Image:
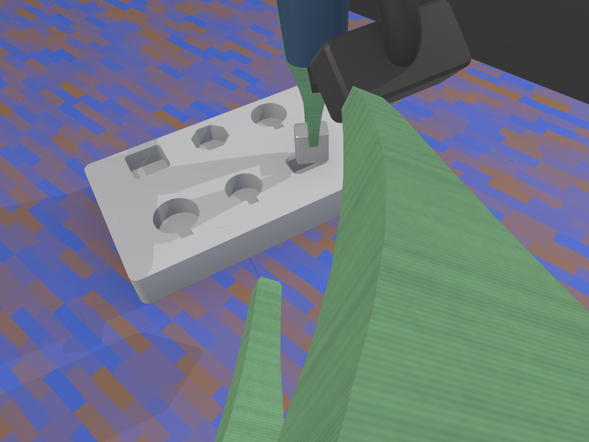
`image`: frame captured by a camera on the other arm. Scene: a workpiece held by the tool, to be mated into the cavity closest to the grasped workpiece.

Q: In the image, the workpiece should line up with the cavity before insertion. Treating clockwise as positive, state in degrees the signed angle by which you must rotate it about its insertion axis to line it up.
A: -22.7°
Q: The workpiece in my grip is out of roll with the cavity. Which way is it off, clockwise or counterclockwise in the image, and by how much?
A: Clockwise, by 22.7°.
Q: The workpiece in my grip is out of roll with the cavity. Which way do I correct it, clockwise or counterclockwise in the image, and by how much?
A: Counterclockwise, by 22.7°.
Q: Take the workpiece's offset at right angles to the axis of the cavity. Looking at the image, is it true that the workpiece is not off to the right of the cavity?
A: No
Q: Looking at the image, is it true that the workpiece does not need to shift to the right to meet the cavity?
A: Yes
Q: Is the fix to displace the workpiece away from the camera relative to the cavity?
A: No
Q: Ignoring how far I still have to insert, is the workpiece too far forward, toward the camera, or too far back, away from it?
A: It's too far back.
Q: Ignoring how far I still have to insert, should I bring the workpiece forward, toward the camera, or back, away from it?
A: I should bring it forward.
